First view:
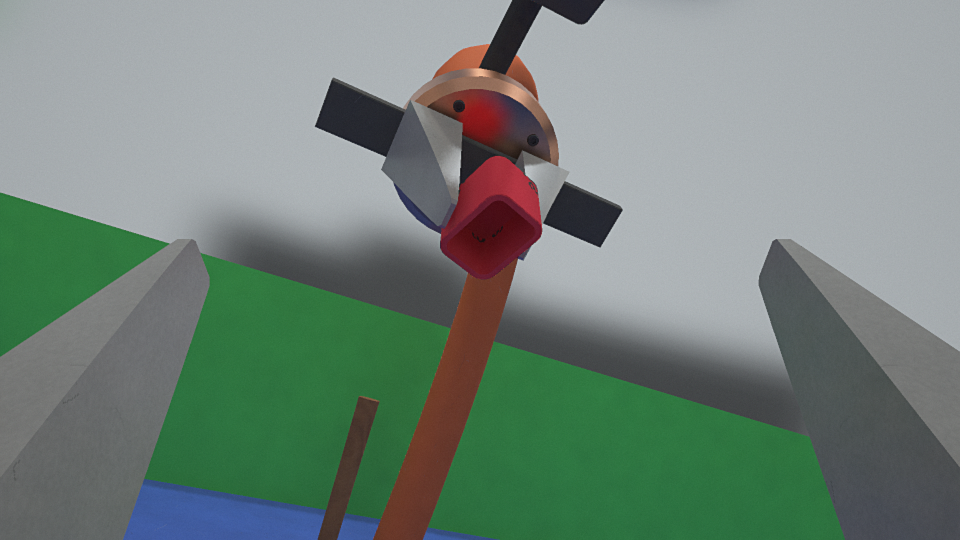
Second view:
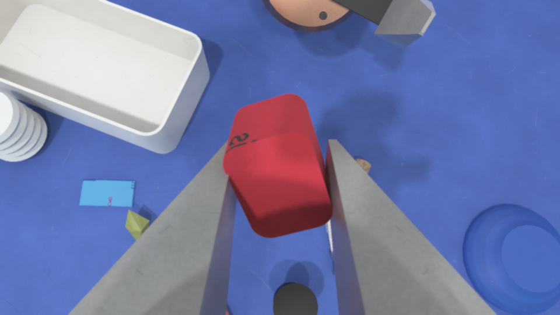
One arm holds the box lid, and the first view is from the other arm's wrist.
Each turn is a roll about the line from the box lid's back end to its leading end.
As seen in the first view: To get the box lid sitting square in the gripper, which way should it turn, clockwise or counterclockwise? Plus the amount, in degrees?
Counterclockwise, 18 deg
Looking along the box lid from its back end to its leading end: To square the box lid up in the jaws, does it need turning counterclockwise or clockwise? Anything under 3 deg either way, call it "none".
Clockwise
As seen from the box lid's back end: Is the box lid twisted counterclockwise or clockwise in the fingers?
Counterclockwise
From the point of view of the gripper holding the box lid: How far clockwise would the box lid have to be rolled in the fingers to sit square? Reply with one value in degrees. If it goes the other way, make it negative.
18
